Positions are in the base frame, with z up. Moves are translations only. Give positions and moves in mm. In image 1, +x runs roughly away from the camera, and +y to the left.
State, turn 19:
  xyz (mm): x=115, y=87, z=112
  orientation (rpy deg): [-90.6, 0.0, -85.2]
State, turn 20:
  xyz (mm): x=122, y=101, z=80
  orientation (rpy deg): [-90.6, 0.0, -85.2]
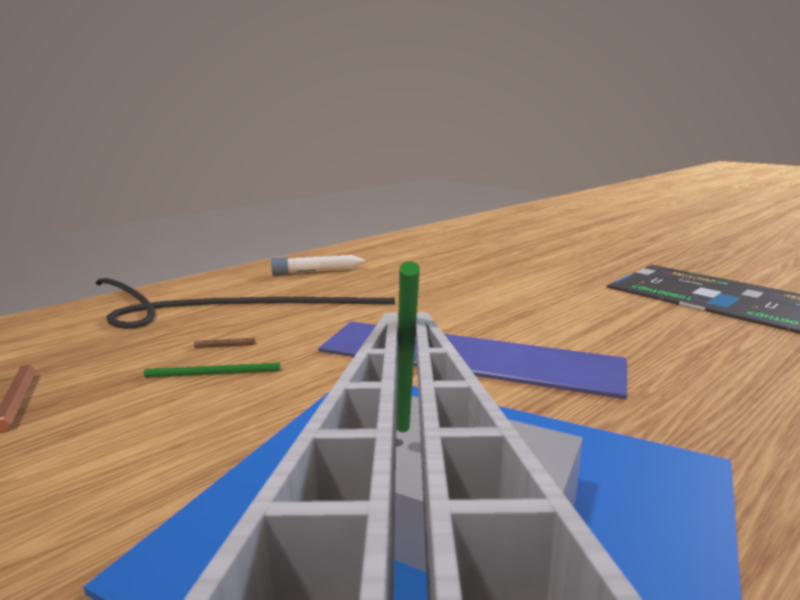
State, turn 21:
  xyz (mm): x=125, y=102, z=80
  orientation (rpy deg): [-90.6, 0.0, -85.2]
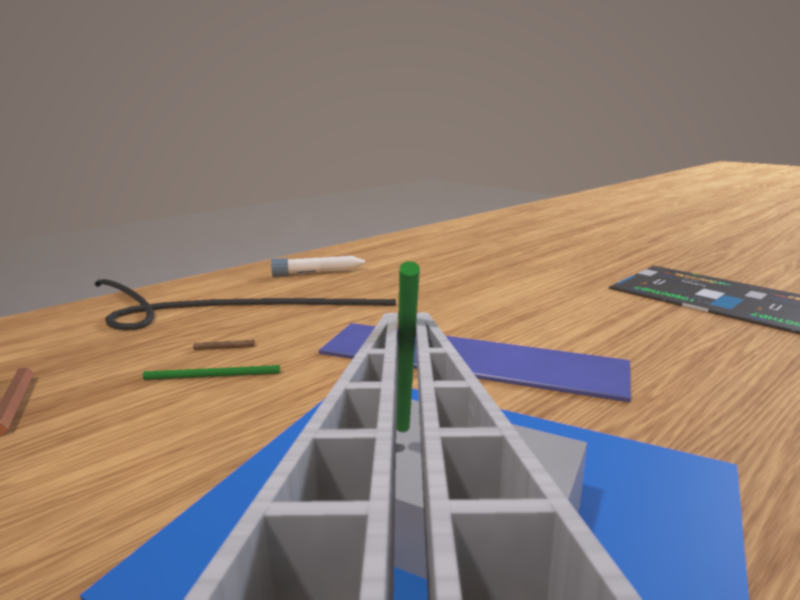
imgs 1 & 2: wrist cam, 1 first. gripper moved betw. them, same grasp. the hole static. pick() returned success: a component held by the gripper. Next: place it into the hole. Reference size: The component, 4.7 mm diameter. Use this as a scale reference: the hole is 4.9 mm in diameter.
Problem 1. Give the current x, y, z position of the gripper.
x=125, y=102, z=80
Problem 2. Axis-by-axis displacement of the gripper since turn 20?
x=3, y=1, z=0
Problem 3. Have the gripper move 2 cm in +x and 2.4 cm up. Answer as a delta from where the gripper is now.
x=20, y=0, z=24
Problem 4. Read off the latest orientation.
[-90.6, 0.0, -85.2]
